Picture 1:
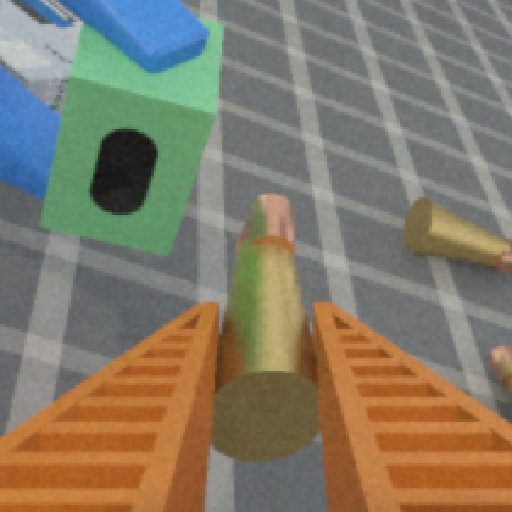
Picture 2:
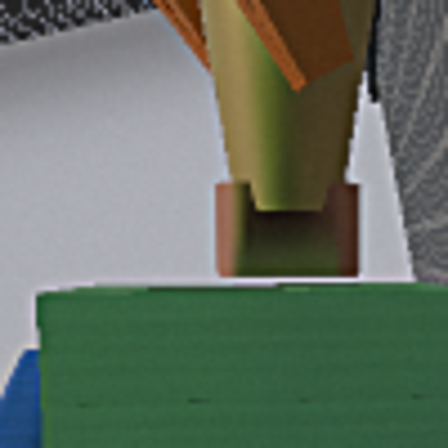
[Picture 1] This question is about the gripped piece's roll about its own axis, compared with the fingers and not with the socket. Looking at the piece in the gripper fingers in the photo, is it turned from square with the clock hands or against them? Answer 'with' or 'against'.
with
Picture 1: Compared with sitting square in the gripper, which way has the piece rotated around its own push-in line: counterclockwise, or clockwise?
It has rotated clockwise, by 16.7 degrees.
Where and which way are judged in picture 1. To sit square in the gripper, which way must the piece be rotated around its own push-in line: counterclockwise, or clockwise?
It must be rotated counterclockwise, by 16.7 degrees.
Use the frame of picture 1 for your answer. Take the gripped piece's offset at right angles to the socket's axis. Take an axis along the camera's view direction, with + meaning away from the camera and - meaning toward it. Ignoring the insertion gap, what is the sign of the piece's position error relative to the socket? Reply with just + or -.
+
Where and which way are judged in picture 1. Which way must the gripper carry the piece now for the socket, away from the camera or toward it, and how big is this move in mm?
Toward the camera, 7.9 mm.
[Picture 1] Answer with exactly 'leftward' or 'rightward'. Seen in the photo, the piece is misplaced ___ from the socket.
rightward
